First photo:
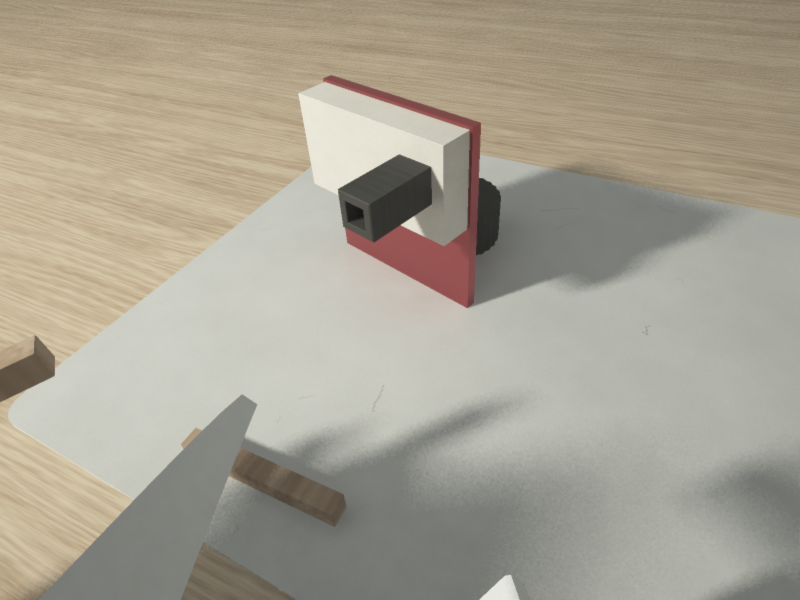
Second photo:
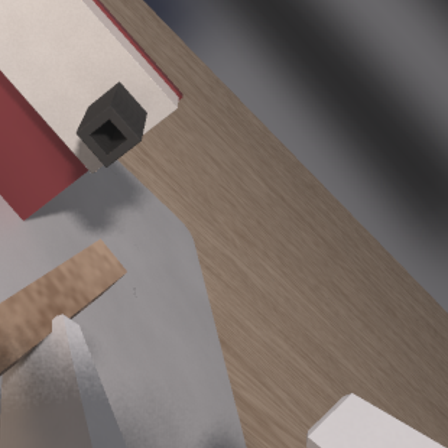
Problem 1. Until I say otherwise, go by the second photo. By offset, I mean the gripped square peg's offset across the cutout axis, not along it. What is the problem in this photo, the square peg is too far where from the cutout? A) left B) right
B
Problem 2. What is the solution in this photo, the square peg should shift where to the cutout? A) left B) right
A
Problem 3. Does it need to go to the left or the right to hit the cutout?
left
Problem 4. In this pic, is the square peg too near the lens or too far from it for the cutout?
Too near
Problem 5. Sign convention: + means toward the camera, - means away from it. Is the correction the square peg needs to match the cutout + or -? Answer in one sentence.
The correction is -.
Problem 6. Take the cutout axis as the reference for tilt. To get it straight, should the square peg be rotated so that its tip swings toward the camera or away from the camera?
Toward the camera
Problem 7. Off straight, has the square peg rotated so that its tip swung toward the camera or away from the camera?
Away from the camera
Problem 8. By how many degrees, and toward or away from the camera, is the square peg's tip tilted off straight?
4 degrees, away from the camera.
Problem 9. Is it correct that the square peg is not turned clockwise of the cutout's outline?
Yes
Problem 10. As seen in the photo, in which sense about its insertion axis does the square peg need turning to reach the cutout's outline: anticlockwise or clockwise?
clockwise
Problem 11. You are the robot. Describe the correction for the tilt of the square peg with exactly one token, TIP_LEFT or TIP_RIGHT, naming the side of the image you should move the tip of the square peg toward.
TIP_LEFT
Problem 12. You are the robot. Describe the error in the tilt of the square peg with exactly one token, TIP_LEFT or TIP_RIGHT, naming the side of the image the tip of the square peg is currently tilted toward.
TIP_RIGHT
